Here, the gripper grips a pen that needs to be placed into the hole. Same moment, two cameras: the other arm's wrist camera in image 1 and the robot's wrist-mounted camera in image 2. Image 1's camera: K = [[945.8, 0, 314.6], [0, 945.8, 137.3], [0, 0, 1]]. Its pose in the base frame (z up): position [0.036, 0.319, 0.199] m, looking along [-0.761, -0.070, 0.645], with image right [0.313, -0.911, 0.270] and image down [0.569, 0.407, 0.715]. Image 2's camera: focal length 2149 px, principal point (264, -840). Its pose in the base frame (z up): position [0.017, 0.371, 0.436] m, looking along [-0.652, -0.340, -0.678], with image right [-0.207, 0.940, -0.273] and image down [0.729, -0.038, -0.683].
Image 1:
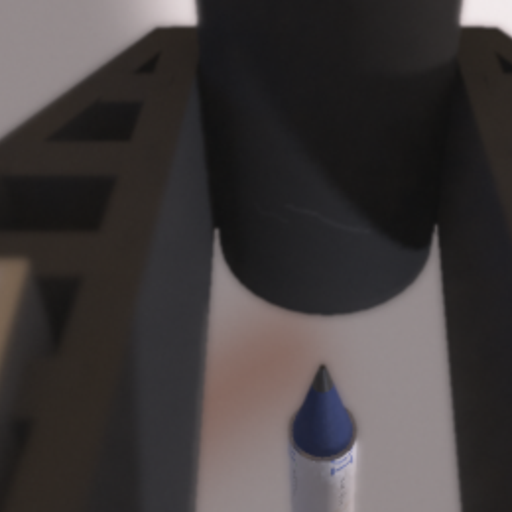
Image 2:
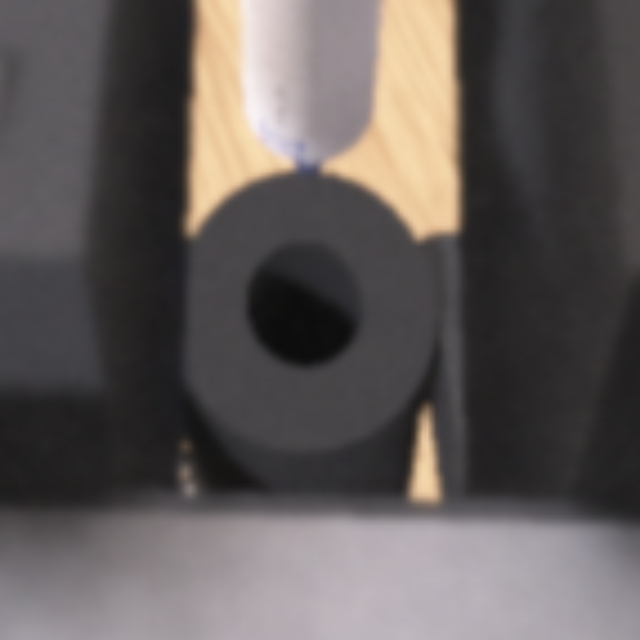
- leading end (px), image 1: (322, 366)
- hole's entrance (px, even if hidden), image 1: (325, 230)
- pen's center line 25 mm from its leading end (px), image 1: (322, 481)
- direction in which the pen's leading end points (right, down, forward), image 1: [0.00, -0.75, -0.66]
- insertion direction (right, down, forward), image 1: [0.00, -0.74, -0.67]
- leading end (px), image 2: (308, 172)
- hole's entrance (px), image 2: (304, 303)
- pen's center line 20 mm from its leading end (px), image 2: (311, 49)
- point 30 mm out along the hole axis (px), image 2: (308, 142)
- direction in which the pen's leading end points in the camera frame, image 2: [0.01, 0.72, 0.70]
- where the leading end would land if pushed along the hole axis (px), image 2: (305, 293)
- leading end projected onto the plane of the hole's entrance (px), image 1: (324, 224)
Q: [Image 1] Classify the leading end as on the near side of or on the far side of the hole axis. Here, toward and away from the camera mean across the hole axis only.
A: far side
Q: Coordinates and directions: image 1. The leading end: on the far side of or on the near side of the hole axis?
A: far side
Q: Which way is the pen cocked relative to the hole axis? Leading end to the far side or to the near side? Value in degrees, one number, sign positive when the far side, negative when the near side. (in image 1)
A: 1
